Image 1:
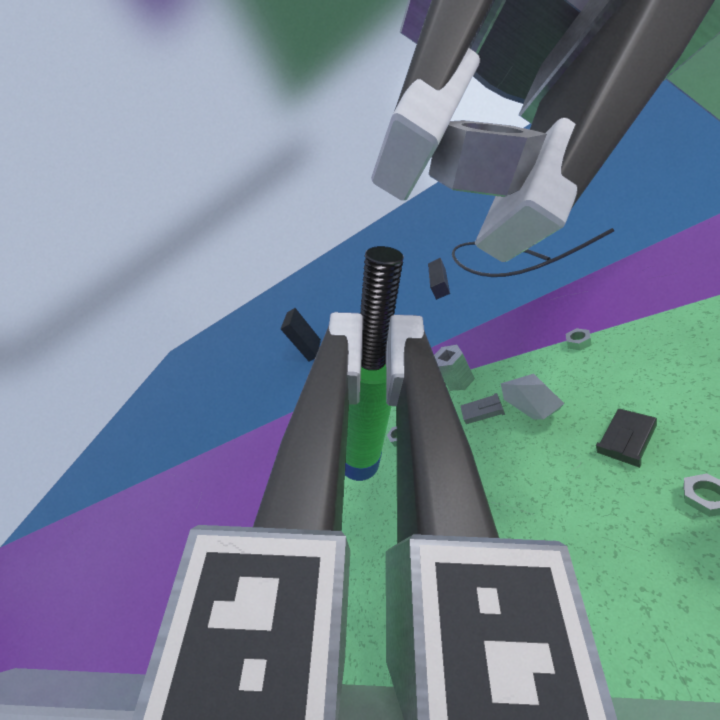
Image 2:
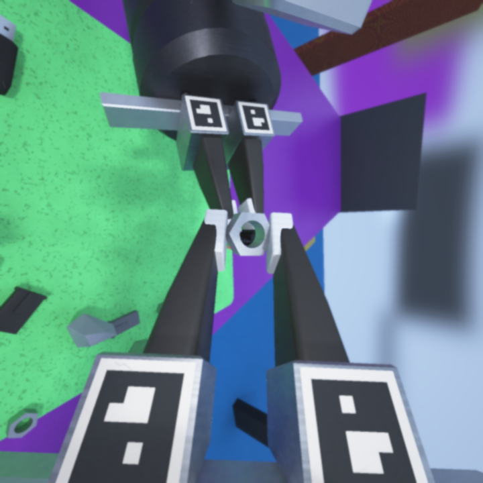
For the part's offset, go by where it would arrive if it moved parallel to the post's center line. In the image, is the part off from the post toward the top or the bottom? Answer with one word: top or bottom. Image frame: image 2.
top
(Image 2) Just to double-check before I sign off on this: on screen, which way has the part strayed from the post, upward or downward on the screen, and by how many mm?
Upward, 1.4 mm
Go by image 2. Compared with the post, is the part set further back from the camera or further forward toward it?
Further forward
